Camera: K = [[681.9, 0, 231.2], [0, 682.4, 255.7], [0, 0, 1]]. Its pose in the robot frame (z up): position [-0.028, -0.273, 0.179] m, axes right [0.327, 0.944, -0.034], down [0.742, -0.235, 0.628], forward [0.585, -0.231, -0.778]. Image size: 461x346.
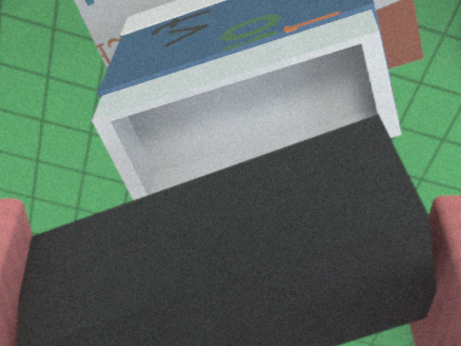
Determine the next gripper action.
Tilt the held lid's rear end 13 deg left and 11 deg toward the camera, pivoting on its leading end. Shift the held lid 3 mm right and 5 mm toward the camera. Then slide it straight on.
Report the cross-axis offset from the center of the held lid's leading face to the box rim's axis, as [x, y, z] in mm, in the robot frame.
[-3.9, 5.0, 0.0]
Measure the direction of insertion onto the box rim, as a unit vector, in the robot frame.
[0.00, 0.00, -1.00]
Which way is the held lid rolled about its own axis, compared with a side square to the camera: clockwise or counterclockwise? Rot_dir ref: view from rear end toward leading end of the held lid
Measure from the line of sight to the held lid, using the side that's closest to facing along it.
counterclockwise
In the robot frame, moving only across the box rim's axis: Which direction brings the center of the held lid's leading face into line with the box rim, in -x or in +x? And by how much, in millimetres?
4 mm -x
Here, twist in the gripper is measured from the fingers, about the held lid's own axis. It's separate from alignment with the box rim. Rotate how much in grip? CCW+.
-17°
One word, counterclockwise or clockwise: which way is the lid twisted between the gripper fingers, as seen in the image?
counterclockwise
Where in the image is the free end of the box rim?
x=246, y=127
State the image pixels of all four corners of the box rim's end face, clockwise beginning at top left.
x=91, y=120, x=379, y=30, x=401, y=134, x=137, y=207
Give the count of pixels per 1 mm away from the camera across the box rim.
6.0
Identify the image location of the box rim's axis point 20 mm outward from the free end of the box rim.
x=243, y=203
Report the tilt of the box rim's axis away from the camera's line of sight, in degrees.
28
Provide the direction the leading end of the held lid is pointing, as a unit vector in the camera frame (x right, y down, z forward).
[-0.18, -0.76, 0.63]
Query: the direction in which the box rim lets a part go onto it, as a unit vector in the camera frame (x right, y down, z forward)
[0.03, -0.63, 0.78]
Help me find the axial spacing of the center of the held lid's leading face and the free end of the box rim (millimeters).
18
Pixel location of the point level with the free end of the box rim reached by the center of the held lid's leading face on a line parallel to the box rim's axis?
x=223, y=157
